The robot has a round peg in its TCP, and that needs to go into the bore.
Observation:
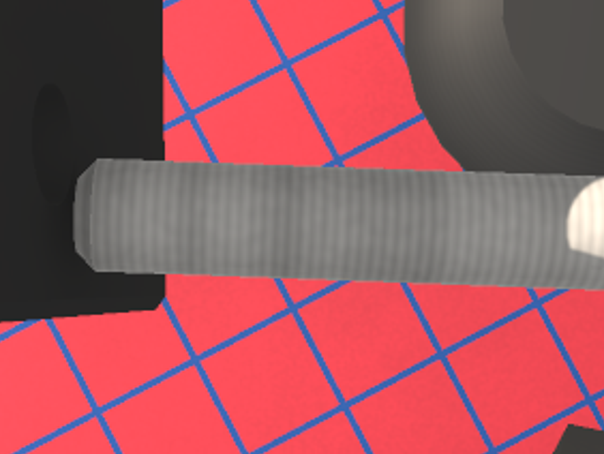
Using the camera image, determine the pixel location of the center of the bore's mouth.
[53, 144]

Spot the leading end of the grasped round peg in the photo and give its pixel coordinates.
[78, 214]

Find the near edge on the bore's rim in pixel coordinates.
[31, 143]

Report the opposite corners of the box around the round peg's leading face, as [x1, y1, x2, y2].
[73, 176, 83, 251]

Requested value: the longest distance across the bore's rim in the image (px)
123 px

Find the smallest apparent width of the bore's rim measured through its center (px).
41 px

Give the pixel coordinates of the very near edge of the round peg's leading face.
[73, 215]

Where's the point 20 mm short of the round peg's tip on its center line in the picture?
[478, 228]

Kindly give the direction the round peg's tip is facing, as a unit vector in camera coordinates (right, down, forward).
[-1.00, -0.04, 0.02]

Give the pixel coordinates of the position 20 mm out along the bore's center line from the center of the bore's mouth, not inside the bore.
[468, 129]

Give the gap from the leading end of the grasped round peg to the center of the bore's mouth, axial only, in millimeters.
1 mm

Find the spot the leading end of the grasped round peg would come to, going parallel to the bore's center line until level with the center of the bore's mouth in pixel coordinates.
[68, 214]

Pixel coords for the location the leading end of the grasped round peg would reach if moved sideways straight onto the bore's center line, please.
[63, 144]

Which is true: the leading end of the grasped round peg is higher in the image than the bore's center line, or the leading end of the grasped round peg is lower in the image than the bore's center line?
lower

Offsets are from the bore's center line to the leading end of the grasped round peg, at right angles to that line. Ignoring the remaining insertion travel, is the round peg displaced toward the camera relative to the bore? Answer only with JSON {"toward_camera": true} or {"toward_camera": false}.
{"toward_camera": false}

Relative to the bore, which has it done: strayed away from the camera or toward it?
away

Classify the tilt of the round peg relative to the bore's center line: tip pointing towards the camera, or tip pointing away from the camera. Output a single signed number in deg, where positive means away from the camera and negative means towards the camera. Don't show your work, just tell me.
-11

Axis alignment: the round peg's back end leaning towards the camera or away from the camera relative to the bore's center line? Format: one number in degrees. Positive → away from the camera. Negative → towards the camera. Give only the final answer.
11

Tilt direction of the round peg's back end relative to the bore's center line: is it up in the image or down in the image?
down

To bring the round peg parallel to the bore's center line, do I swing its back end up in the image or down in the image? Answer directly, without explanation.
up
